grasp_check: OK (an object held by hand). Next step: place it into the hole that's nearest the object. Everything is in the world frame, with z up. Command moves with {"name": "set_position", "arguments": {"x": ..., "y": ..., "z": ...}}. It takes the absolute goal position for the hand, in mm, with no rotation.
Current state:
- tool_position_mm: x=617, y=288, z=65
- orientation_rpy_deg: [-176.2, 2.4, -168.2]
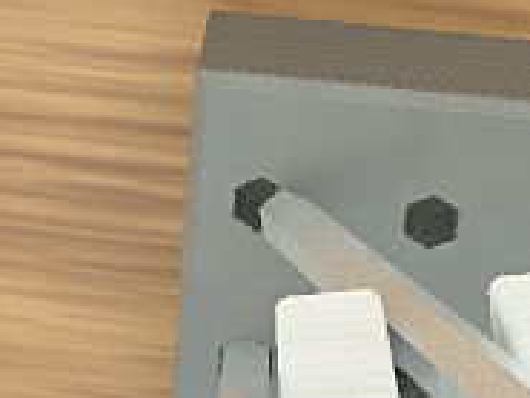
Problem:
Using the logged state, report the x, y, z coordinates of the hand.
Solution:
x=617, y=288, z=65

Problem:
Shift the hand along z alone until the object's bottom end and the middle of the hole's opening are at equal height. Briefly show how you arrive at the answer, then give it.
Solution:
Now at x=617, y=288, z=65
Move by x=0, y=0, z=-2
x: 617 + 0 = 617
y: 288 + 0 = 288
z: 65 - 2 = 63
So: {"name": "set_position", "arguments": {"x": 617, "y": 288, "z": 63}}
